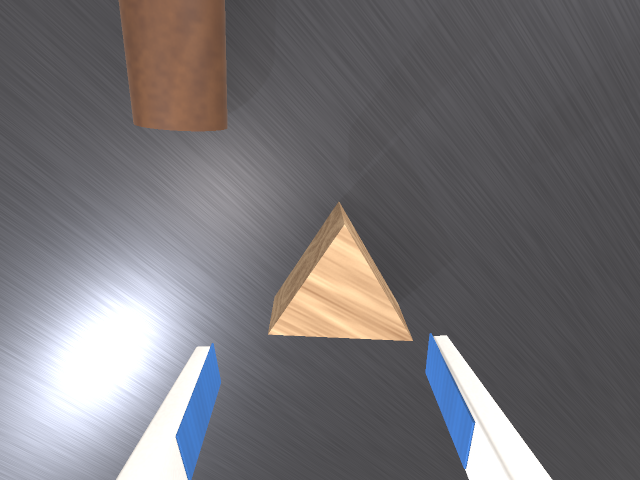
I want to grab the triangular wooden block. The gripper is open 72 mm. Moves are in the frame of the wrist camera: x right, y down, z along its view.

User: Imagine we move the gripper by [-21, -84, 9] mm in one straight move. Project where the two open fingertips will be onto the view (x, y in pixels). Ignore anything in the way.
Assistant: [167, 127] and [362, 119]

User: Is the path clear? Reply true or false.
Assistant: false
